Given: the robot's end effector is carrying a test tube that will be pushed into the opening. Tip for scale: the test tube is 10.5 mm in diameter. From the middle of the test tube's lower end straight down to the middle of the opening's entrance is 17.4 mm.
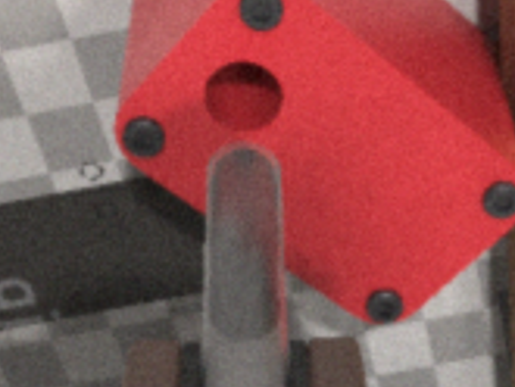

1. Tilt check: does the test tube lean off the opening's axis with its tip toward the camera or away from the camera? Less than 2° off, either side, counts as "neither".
neither
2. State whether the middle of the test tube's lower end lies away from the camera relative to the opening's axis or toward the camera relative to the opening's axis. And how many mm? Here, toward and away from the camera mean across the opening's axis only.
away, 2.1 mm
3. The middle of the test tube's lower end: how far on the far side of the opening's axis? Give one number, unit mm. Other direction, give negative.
+2.1
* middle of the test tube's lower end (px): (244,170)
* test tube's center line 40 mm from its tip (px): (245,338)
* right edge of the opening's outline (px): (283,98)
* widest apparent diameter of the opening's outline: 80 px
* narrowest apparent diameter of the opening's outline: 70 px
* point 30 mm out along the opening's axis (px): (241,206)
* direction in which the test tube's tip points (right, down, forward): [-0.10, -0.65, 0.75]
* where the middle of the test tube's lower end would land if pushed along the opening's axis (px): (245,109)
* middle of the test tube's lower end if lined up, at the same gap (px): (242,157)
